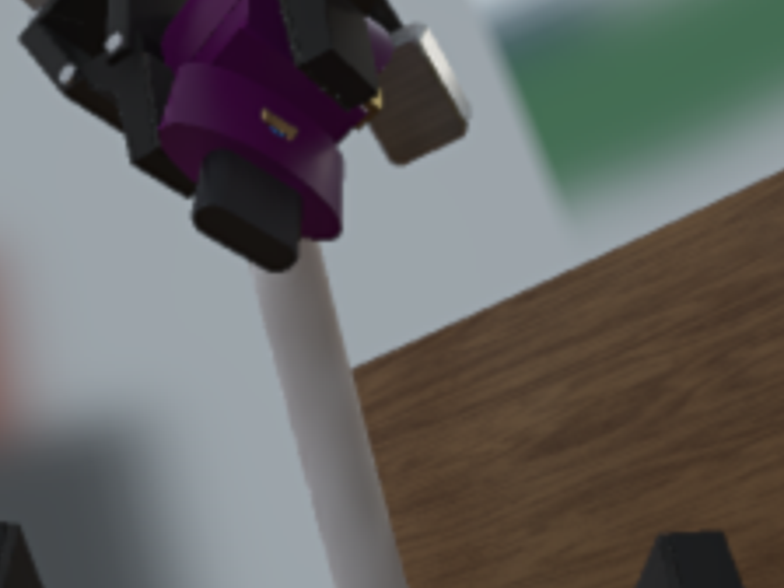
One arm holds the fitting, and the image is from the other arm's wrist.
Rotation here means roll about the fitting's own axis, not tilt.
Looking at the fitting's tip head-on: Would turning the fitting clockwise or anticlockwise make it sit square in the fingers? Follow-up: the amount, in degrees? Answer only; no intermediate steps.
Clockwise, 20°

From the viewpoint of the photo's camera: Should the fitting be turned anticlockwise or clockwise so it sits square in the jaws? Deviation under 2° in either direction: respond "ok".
Clockwise

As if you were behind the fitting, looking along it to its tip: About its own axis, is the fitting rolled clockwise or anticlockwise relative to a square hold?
Clockwise

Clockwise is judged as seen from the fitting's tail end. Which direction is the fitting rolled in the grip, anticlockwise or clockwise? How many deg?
Clockwise, 20°
